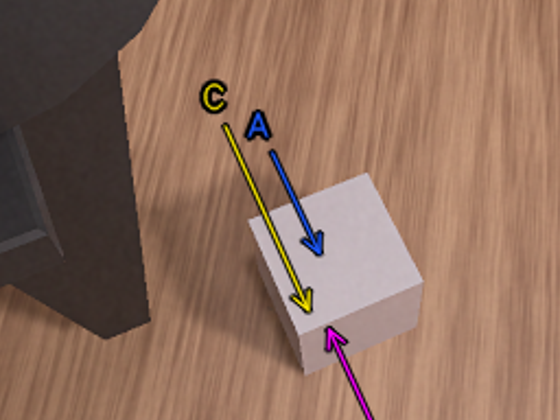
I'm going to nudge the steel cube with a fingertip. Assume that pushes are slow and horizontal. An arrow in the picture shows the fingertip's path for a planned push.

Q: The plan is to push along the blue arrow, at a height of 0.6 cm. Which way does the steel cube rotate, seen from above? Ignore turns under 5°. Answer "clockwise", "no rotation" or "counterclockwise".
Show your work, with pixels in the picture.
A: The push goes from [272, 152] to [319, 252].
In the picture, it goes mostly down.
The center of mass is at [335, 275]. Projected to the push's height, it's at [336, 287].
The push's line passes through the center of mass.
Pushing down, through the center of mass, slides it with almost no turn.
Answer: no rotation
